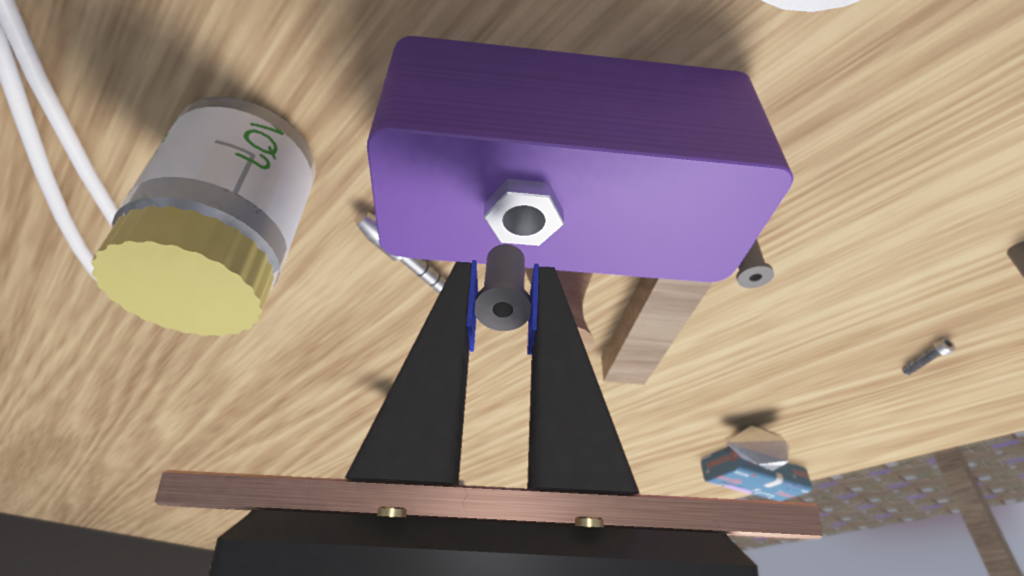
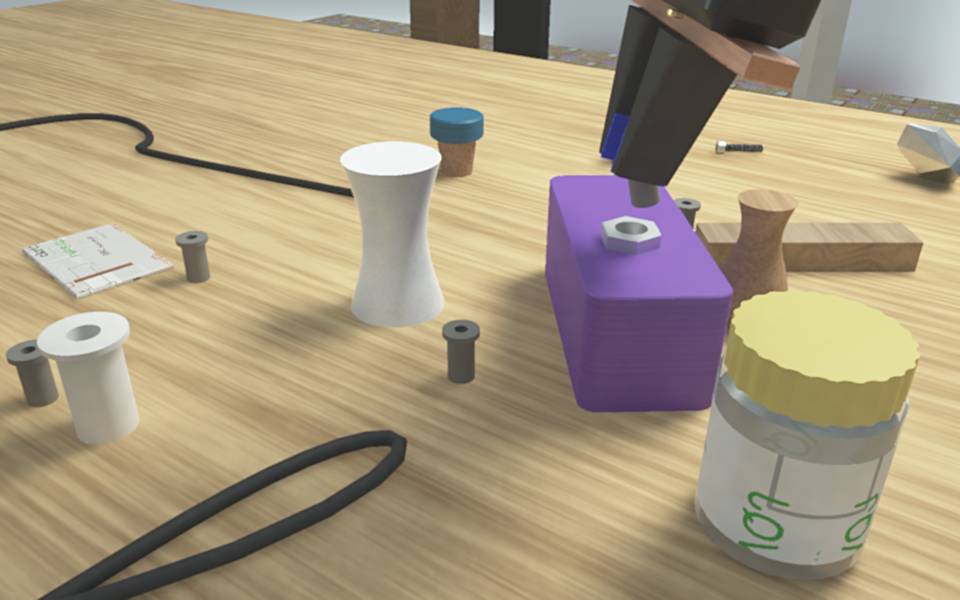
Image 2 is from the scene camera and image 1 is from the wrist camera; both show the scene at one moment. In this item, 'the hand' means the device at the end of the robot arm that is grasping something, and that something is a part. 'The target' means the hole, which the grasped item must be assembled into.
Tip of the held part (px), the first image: [505, 259]
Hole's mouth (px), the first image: [524, 221]
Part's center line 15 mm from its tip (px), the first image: [503, 298]
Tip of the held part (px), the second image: [645, 201]
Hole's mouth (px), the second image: [631, 227]
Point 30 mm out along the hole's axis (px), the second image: [640, 141]
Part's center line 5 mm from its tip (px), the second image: [643, 187]
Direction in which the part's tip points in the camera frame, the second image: [0.22, 0.83, 0.51]
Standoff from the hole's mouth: 0.0112 m
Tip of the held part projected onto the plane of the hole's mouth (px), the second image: [642, 232]
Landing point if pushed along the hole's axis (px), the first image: [506, 227]

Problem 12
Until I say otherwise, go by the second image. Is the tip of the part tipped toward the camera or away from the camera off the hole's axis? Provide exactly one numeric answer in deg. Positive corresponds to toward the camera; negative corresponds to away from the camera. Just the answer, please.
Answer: -5

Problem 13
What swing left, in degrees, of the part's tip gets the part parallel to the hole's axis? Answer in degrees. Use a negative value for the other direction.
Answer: +13

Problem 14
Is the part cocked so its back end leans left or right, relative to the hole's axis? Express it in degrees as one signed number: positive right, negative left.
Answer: -13

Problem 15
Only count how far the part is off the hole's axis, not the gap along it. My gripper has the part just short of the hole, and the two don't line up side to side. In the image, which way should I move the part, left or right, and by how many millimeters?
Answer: Left, 3.7 mm

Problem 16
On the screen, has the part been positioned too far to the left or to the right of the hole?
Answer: It has been positioned too far to the right.

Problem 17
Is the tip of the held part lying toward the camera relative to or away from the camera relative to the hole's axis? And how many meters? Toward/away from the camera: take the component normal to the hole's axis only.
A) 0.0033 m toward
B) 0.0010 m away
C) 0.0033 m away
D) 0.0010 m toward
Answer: A

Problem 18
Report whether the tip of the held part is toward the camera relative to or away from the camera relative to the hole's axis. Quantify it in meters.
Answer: Toward, 0.0033 m

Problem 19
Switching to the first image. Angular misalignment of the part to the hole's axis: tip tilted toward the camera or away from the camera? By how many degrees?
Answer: Away, 14 degrees

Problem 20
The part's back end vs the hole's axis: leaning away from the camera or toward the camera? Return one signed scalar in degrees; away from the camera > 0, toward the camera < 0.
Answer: -14
